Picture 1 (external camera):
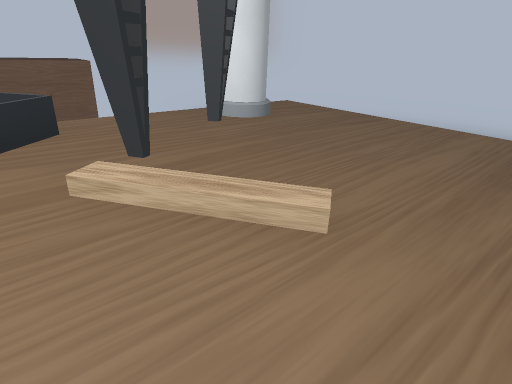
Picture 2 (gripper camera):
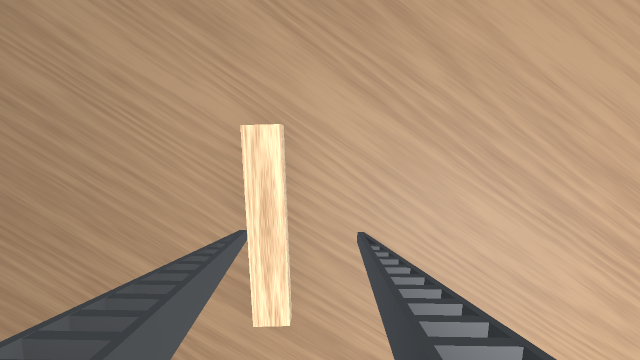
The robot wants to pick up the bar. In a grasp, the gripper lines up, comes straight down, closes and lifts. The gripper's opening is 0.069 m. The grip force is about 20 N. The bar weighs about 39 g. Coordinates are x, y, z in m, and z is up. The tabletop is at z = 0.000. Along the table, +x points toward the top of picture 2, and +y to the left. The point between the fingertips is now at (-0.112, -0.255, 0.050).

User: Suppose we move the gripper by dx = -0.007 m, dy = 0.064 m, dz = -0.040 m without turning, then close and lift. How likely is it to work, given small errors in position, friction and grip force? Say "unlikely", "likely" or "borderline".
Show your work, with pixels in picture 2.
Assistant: Open fingertips: (178, 226) and (267, 227)
Their height above the table: 0.011 m
Way in: a finger hits the bar at (272, 225).
Answer: unlikely

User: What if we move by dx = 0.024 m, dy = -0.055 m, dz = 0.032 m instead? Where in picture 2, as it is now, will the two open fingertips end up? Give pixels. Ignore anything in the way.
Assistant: (339, 210) and (478, 212)

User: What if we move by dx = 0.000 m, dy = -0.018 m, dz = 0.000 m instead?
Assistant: (276, 234) and (386, 236)
